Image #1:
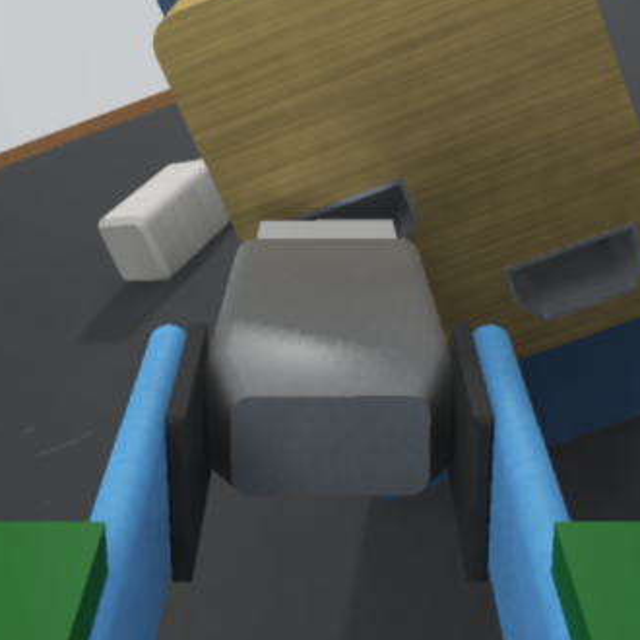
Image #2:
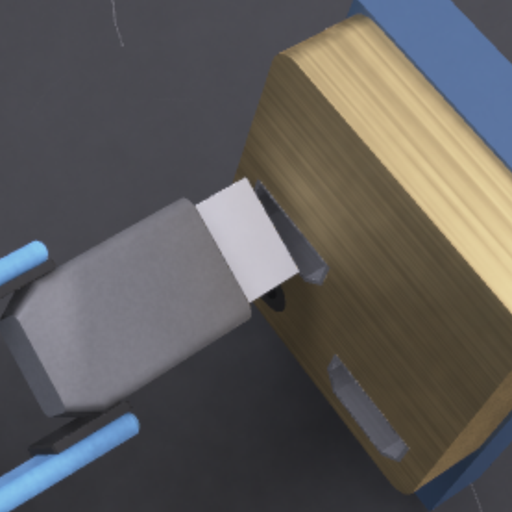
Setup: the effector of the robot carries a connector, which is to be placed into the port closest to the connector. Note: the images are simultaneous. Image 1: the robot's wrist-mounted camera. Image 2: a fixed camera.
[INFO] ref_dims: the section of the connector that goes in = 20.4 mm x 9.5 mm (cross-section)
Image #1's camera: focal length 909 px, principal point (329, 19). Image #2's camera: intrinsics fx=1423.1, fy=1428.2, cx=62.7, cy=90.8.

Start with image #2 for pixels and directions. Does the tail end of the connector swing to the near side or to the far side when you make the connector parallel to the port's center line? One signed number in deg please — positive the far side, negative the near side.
8
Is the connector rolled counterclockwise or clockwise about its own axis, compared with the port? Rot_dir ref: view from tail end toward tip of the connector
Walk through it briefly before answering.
Across its tip, its midline runs from (234, 183) to (287, 276)
Matched to the port, that would run from (227, 191) to (295, 268)
So it's rolled about 22° clockwise
=> Clockwise
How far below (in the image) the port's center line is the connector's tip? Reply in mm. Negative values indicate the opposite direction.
-3.7
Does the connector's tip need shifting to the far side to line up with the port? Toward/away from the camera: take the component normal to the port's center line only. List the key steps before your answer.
Image #2: tip at (260, 229), port at (287, 236)
Image #1: tip at (326, 249), port at (349, 233)
Let g be the gap along the axis, d the offset away from image #2's camera, and s the offset downward in image #2
s ≈ -3.7 mm
In image #2 it looks 3.6 mm out along the axis: 0.9 g + 0.44 d = 3.6
In image #1 it looks 2.4 mm out along the axis: 0.44 g + 0.9 d - 0.01 s = 2.4
Solving: g = 3.6 mm, d = 0.9 mm
=> No
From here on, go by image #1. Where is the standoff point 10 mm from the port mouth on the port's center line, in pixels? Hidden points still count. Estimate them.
(351, 263)
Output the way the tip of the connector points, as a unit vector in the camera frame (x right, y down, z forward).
[-0.01, -0.08, 1.00]
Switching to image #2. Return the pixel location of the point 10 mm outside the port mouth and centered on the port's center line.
(246, 260)
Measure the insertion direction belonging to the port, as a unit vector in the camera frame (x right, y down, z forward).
[0.84, -0.41, 0.35]
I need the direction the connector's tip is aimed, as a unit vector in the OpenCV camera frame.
[0.79, -0.38, 0.48]
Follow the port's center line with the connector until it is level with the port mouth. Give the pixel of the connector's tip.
(275, 221)
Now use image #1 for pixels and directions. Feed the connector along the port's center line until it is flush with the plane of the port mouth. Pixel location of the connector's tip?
(326, 239)
